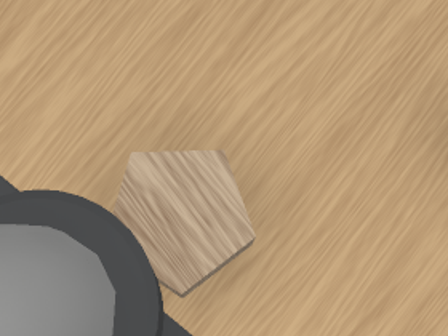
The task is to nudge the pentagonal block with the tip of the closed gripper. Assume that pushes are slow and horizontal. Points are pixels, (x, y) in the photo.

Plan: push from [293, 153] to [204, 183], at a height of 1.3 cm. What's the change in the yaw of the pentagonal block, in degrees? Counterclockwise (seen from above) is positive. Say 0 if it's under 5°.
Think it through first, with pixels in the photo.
In the photo, it goes mostly left.
The center of mass is at [179, 219].
The push's line passes above the center of mass.
Pushing left, above the center of mass, turns it counterclockwise.
Answer: 26
